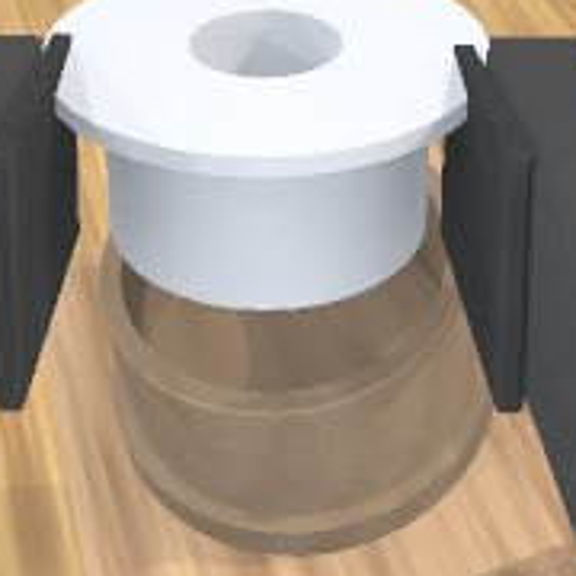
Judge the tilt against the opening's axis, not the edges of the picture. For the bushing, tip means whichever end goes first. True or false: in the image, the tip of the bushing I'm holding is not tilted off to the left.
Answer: False

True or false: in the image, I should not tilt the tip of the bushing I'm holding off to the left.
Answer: True

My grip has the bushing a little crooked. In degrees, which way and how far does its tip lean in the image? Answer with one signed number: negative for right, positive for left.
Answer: 9°

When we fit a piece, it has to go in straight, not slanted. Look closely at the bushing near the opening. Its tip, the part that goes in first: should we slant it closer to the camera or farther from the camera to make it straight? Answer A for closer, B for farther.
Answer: B

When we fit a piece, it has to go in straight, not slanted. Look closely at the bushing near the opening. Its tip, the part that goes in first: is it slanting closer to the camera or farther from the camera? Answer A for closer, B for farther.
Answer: A

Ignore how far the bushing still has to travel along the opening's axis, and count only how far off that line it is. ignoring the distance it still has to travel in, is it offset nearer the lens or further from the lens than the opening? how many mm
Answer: nearer the lens, 5.8 mm

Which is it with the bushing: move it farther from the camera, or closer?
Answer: Move it farther from the camera, 5.8 mm.

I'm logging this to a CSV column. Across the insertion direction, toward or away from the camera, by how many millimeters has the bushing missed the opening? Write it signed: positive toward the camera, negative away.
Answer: 5.8
